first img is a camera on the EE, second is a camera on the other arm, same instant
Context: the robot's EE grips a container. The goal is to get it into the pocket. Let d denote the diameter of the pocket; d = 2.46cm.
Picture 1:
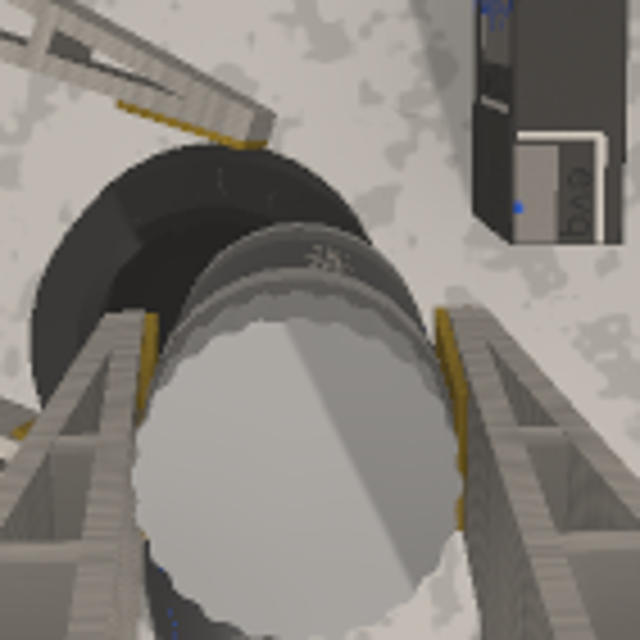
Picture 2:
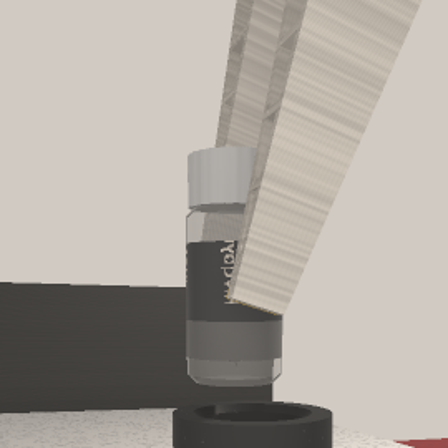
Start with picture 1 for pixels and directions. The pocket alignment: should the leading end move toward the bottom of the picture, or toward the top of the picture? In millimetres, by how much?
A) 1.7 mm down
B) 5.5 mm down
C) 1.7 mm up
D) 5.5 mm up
A

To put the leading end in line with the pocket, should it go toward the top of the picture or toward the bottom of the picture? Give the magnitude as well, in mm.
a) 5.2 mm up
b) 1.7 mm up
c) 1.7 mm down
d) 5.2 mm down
c

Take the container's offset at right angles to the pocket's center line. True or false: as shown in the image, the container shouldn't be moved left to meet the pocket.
False

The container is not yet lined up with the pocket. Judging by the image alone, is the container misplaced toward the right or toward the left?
Toward the right

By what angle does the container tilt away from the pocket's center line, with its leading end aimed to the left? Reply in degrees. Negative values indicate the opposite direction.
-2

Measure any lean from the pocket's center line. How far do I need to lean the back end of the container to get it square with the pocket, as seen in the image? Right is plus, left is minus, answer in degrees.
2°
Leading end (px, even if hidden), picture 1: (301, 340)
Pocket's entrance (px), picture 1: (215, 344)
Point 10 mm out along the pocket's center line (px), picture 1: (212, 364)
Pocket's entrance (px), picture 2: (252, 411)
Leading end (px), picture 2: (234, 380)
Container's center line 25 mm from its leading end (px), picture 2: (234, 279)
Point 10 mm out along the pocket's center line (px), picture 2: (252, 369)
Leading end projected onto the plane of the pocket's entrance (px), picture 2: (234, 407)
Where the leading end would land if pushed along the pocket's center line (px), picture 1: (299, 328)

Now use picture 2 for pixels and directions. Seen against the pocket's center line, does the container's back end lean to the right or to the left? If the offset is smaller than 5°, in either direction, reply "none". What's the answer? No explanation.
none

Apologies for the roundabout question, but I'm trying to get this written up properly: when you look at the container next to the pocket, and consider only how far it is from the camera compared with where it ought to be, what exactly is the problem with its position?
It's too far from the camera

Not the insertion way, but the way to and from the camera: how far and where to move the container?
7.6 mm closer to the camera

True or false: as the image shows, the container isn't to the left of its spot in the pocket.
False
